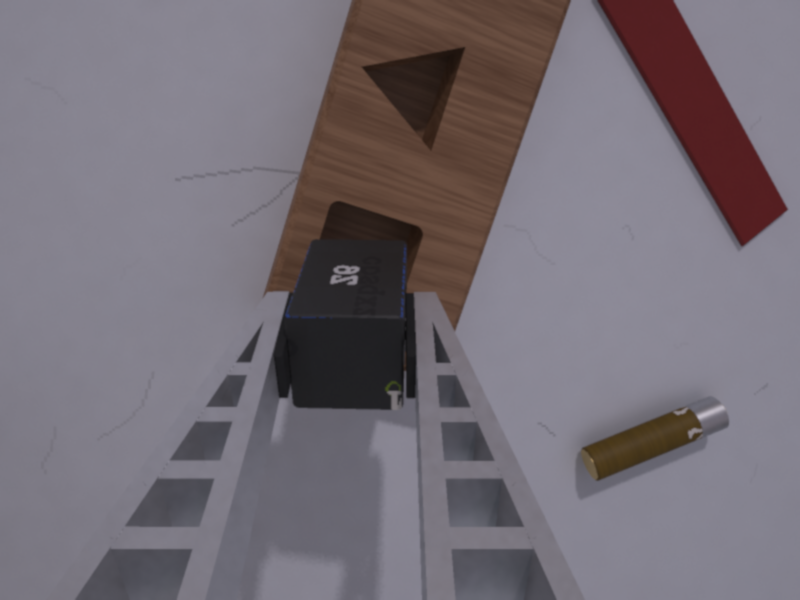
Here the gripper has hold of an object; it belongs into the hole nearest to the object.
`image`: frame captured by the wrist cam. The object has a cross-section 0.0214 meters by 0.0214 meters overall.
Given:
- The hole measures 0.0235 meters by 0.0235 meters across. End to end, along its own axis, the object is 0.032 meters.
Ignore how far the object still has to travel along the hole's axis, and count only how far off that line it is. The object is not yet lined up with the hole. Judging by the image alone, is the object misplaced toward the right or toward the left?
Toward the left
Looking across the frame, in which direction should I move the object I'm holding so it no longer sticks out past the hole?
To the right.
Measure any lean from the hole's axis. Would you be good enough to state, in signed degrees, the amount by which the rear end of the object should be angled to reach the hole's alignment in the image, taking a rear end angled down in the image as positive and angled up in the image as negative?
-17°
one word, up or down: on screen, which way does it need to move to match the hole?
up
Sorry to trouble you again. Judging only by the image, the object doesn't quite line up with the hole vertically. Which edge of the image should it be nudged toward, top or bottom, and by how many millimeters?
Top, 4 mm
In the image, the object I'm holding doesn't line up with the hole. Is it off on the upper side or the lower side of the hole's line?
lower
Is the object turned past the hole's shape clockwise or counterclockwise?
counterclockwise
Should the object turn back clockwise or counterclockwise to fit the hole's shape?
clockwise
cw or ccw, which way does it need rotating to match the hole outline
cw
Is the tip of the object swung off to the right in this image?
Yes.
